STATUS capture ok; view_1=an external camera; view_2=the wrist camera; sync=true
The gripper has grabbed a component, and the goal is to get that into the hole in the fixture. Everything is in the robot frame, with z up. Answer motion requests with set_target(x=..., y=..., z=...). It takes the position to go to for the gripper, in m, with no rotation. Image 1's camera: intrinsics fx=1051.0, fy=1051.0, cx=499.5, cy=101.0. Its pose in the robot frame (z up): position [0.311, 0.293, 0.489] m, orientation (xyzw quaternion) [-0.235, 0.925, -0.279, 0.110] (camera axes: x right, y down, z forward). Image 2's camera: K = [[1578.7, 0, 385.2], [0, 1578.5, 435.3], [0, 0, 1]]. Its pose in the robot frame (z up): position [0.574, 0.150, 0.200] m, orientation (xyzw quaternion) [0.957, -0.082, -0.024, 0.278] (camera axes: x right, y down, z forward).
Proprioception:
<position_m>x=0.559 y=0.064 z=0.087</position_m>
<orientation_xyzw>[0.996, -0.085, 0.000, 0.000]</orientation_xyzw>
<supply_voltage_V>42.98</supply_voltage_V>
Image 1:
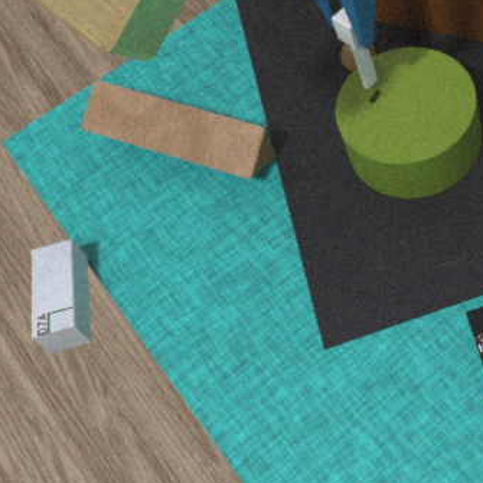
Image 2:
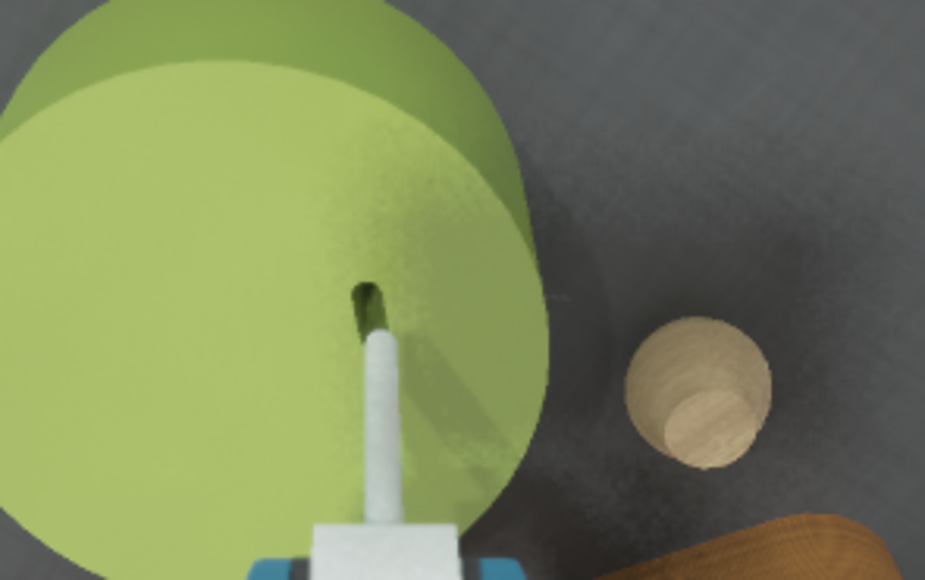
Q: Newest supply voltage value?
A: 42.98 V
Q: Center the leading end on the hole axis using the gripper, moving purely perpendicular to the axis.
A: set_target(x=0.558, y=0.065, z=0.087)
